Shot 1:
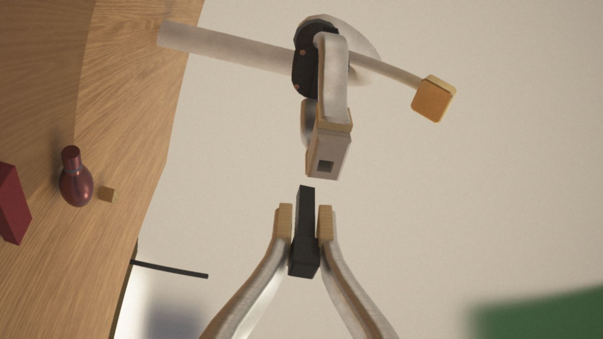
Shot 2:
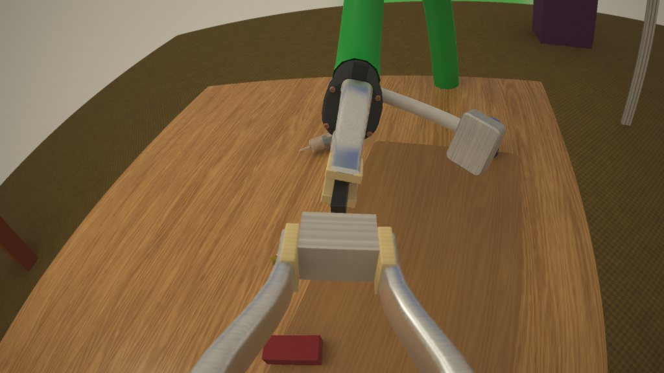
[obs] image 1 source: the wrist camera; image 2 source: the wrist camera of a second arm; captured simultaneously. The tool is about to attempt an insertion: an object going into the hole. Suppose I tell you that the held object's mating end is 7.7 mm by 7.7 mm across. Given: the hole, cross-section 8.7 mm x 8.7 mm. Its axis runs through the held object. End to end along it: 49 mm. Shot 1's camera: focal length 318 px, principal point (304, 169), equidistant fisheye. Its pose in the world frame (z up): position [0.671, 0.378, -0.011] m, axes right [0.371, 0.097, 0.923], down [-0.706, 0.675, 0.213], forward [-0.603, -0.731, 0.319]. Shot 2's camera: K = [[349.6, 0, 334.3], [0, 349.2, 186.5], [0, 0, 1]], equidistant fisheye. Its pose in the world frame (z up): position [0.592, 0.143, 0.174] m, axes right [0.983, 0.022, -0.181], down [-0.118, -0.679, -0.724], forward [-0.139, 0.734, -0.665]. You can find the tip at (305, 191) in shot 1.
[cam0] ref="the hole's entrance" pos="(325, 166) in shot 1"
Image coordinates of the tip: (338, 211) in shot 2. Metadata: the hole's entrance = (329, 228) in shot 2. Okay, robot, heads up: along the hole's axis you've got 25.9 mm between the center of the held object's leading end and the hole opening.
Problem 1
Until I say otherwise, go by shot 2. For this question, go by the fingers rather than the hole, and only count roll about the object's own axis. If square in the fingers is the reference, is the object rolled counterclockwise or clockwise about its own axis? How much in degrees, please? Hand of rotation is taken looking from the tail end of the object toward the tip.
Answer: 12° clockwise

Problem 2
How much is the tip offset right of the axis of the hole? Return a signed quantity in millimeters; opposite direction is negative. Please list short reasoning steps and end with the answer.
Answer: Tip at (338, 211), hole at (329, 228)
Gap along the axis ≈ 25.9 mm
Pushed straight in, it lands at (337, 247)
Its miss has a component of 8.1 px right
Scale that way ≈ 2.21 px/mm
Offset = 8.1 / 2.21 = 3.7 mm
Final answer: 3.7

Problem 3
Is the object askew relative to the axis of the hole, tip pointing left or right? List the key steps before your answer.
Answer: Tip at (338, 211)
20 mm back along its center line: (341, 189)
If it were straight, that would be at (338, 188)
The difference has a component of 2.7 px right
At about 1.77 px/mm, that's 2.7 / 1.77 = 1.5 mm
Its tail end leans asin(1.5 / 20) = 4° that way, so its tip points left
Final answer: Left

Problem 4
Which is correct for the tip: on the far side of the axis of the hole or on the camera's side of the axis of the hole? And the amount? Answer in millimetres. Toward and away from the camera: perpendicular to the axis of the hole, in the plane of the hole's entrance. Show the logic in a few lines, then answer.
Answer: Shot 2: tip at (338, 211), hole at (329, 228)
Shot 1: tip at (305, 191), hole at (325, 166)
Let g be the gap along the axis, d the offset away from shot 2's camera, and s the offset to the right in shot 2
s ≈ 3.7 mm
In shot 2 it looks 9.1 mm out along the axis: 0.69 g - 0.72 d + 0.01 s = 9.1
In shot 1 it looks -10.9 mm across the axis (right is positive): -0.96 d + 0.27 s = -10.9
Solving: g = 26.1 mm, d = 12.4 mm
Final answer: 12.4 mm to the far side

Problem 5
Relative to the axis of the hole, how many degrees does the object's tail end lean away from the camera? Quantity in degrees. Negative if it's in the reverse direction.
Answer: 2

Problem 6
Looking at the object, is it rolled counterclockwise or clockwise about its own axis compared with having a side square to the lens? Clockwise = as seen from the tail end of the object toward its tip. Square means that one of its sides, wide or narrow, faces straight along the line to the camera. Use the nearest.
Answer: Clockwise
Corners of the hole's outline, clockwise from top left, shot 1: (319, 159), (334, 161), (330, 172), (316, 170)
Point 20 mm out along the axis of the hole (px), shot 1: (327, 191)
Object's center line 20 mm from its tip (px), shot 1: (304, 219)
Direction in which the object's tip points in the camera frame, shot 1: [0.02, -0.60, 0.80]
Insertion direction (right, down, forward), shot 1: [0.00, -0.67, 0.75]
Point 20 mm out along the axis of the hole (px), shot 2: (331, 200)
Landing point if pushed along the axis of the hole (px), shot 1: (305, 158)
